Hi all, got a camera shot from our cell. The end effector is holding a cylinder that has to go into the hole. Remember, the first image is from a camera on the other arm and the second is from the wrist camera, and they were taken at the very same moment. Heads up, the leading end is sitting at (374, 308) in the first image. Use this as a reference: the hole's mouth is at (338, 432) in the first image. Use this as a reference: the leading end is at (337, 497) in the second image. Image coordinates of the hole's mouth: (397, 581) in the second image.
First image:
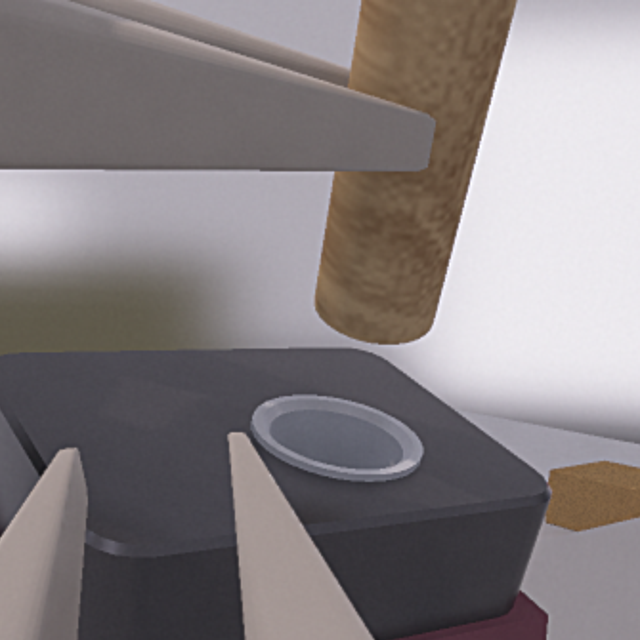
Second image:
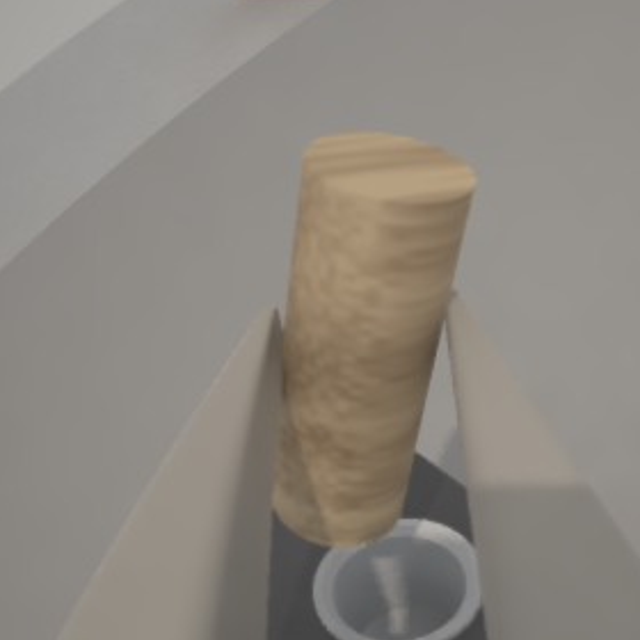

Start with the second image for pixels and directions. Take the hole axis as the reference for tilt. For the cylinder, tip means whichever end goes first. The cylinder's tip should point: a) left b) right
b
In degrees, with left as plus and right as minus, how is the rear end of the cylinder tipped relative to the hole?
-15°
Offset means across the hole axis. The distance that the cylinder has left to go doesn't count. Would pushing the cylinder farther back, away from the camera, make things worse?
Yes
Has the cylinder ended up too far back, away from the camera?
Yes
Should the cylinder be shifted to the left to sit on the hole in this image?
No
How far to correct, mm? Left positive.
-8.9 mm
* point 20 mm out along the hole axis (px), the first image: (356, 352)
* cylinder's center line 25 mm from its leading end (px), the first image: (394, 210)
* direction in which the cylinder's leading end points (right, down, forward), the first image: [-0.15, 0.74, 0.66]
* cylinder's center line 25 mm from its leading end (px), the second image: (350, 407)
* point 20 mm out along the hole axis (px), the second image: (385, 524)
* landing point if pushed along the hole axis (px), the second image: (358, 579)
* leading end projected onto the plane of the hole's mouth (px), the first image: (349, 418)
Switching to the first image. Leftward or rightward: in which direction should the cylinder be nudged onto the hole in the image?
Leftward
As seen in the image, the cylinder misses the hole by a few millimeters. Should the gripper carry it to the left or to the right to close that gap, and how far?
To the left, 1.8 mm
